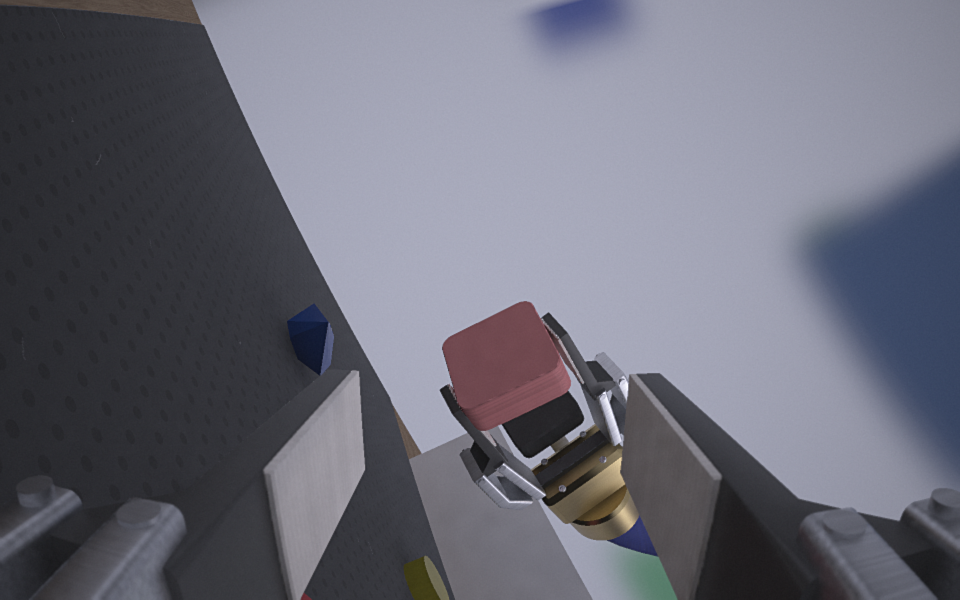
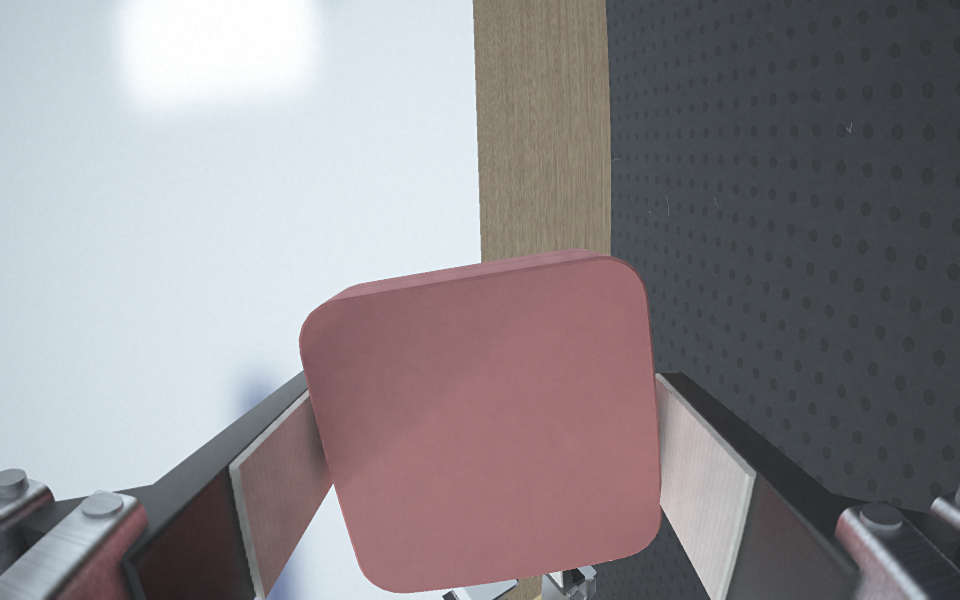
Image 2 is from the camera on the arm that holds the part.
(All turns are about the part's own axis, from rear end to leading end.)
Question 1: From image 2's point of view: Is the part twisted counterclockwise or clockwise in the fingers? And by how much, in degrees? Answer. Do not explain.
10° counterclockwise
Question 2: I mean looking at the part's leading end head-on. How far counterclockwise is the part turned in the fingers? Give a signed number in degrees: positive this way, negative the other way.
-10
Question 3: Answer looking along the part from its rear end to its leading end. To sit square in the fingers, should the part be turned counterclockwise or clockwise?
Clockwise
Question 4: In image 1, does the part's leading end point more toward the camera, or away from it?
Toward
